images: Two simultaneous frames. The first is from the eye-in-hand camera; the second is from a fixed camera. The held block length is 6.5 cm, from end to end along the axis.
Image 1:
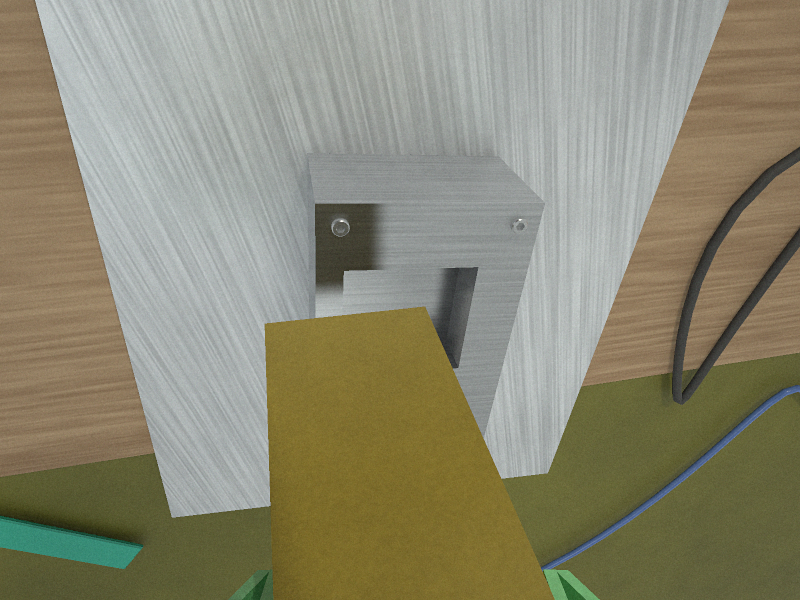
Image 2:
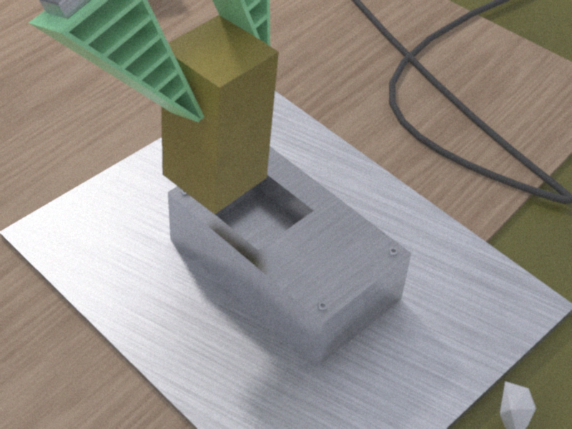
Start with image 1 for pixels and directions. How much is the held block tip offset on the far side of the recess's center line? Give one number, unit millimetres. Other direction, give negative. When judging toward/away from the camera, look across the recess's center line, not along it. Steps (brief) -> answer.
Image 1: leading end at (348, 373), recess at (406, 324)
Image 2: leading end at (214, 176), recess at (259, 208)
Let g be the gap along the axis, d the offset away from image 1's camera, and s the offset to the right in image 1
s ≈ -15.6 mm
In image 1 it looks 5.7 mm out along the axis: 0.64 g + 0.77 d + 0.07 s = 5.7
In image 2 it looks 12.3 mm out along the axis: 0.68 g - 0.37 d + 0.64 s = 12.3
Solving: g = 25.9 mm, d = -12.7 mm
So: -12.7
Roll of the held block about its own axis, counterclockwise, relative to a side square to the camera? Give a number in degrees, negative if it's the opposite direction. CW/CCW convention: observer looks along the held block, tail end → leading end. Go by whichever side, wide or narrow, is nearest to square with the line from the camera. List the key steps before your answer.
Across its leading end, its midline runs from (273, 382) to (420, 363)
Square to the camera, that would run from (274, 389) to (420, 356)
So it's rolled about 8° clockwise
So: -8
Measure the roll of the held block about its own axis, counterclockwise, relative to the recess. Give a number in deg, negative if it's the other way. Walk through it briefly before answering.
Across its leading end, its midline runs from (273, 382) to (420, 363)
Matched to the recess, that would run from (272, 379) to (420, 366)
So it's rolled about 3° counterclockwise
So: 3
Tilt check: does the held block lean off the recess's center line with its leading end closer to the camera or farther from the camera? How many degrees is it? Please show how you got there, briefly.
If it were straight, the held block would be seen about 43° from end-on
It's seen about 44° from end-on
Its tail end leans 44 - 43 = 1° farther from the camera, so its leading end points closer to the camera
So: 1 degree closer
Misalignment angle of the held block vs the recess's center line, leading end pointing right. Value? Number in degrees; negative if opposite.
-1
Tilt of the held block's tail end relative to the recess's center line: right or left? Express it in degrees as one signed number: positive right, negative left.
1
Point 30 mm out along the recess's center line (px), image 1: (435, 408)
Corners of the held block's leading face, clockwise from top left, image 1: (264, 323), (425, 305), (416, 413), (280, 433)
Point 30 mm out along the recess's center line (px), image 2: (261, 159)
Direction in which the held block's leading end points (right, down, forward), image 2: [-0.08, 0.68, 0.73]
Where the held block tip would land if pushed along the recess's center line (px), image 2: (215, 218)
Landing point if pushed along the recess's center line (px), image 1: (336, 300)
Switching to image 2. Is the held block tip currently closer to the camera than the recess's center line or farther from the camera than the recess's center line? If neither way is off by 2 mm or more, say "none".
Closer
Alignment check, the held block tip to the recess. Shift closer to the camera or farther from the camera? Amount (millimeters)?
6.5 mm farther
